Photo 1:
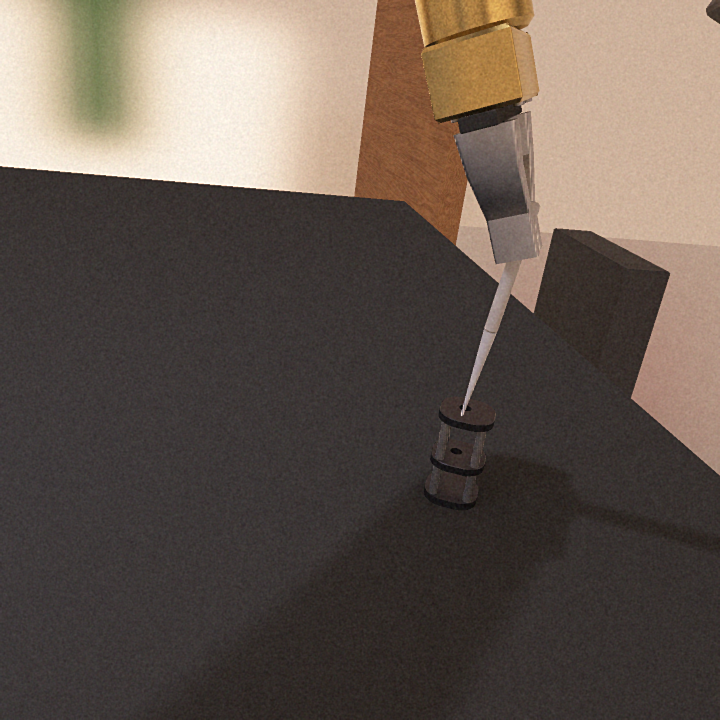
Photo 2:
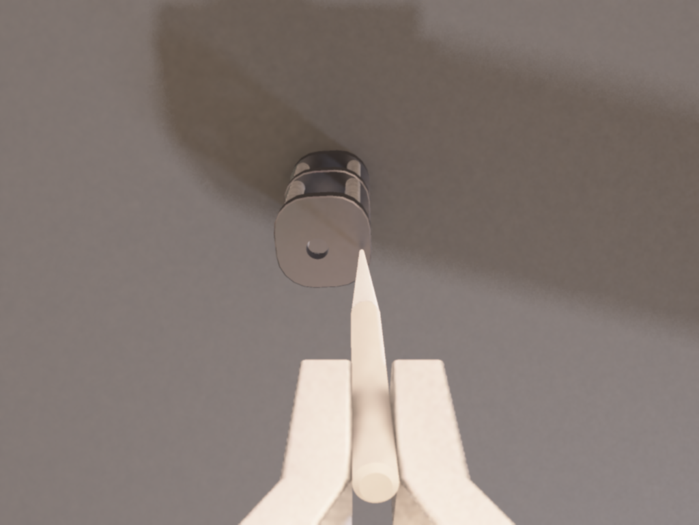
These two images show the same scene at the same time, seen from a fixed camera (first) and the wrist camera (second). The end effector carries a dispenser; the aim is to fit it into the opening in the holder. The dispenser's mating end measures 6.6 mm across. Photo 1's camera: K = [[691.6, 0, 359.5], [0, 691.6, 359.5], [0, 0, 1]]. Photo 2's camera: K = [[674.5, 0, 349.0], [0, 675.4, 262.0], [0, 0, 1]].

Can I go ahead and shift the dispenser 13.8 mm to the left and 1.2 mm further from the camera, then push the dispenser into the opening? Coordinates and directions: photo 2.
No. Tilt the dispenser's rear end 6.3 degrees further from the camera, pivoting on its tip. Then make that move, and guide it straight in.
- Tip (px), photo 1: (461, 415)
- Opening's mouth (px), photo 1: (465, 408)
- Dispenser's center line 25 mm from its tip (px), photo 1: (475, 375)
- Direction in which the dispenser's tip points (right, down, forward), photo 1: [-0.22, 0.87, 0.44]
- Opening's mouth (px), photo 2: (317, 248)
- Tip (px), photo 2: (361, 251)
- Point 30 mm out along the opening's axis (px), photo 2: (310, 291)
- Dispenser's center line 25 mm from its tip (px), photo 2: (363, 277)
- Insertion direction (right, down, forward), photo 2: [0.02, -0.40, 0.92]
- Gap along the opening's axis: 2.0 mm
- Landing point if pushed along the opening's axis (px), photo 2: (361, 249)
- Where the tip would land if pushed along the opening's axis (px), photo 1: (461, 418)
